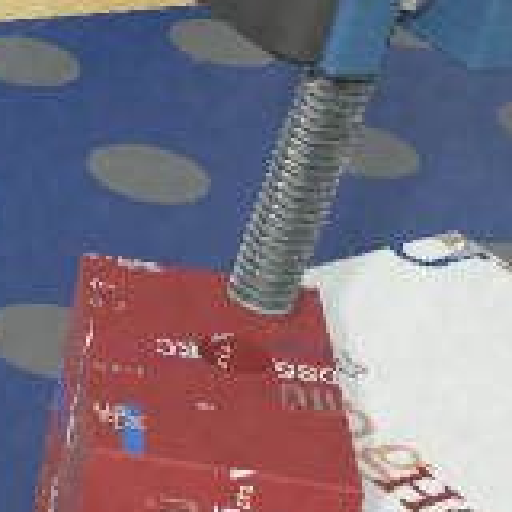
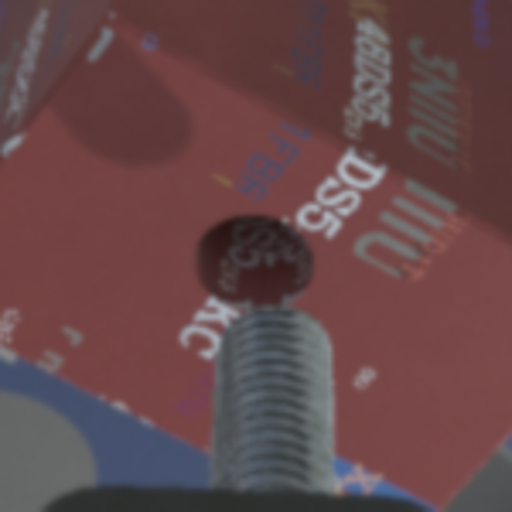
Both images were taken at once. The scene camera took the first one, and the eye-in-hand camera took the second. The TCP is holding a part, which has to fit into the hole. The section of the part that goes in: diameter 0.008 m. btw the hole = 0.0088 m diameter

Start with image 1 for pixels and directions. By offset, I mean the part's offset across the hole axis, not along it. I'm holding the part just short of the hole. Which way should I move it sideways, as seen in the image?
Left.
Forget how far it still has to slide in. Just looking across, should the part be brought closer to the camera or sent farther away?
farther away
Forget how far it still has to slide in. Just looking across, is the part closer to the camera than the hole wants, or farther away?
closer
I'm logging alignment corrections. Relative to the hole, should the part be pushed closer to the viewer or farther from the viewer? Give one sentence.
It should be pushed farther from the viewer.
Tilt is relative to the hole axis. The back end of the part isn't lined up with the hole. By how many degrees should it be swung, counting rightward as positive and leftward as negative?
-5.9°
